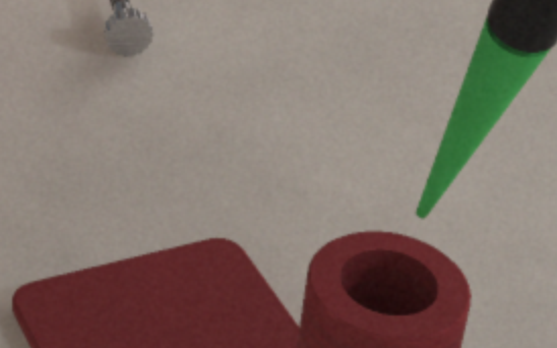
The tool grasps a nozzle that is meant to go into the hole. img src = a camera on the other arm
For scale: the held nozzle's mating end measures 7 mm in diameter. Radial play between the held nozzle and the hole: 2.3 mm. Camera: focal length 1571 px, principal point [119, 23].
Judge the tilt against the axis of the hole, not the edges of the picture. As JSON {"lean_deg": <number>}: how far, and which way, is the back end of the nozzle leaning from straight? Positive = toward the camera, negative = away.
{"lean_deg": 19}

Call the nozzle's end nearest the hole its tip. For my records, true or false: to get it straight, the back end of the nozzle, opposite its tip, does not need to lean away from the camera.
False

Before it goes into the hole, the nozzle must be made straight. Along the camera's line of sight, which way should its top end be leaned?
Away from the camera

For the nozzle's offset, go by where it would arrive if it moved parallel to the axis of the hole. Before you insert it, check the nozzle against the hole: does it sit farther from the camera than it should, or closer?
Farther

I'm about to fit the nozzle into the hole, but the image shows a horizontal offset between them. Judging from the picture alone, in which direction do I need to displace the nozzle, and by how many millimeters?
Left, 2 mm.

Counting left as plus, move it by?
2 mm

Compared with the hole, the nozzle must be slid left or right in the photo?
Left

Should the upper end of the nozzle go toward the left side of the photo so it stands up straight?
Yes

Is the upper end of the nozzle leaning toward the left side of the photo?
No

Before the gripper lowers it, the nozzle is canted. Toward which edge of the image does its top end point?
Right
